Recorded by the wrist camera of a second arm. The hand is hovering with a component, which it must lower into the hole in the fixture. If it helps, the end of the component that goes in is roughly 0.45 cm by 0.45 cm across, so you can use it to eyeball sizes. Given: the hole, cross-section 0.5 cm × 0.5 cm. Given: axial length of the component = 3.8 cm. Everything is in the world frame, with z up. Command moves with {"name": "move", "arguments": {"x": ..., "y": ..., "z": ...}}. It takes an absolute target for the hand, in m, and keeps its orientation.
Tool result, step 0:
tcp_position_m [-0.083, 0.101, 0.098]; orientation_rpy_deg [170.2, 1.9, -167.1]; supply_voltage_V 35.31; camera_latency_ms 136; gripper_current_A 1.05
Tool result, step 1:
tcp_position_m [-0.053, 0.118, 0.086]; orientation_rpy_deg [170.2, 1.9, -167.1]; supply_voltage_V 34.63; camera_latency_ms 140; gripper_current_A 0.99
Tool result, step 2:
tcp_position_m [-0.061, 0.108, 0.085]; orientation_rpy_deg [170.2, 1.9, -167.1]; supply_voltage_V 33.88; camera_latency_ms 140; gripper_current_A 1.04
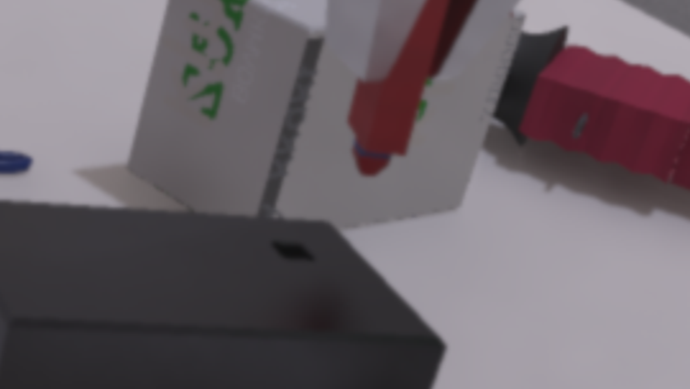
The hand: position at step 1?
[-0.053, 0.118, 0.086]
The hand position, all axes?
[-0.061, 0.108, 0.085]
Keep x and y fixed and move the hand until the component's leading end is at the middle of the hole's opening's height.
{"name": "move", "arguments": {"x": -0.061, "y": 0.108, "z": 0.076}}
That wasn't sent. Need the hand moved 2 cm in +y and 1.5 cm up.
{"name": "move", "arguments": {"x": -0.061, "y": 0.128, "z": 0.100}}
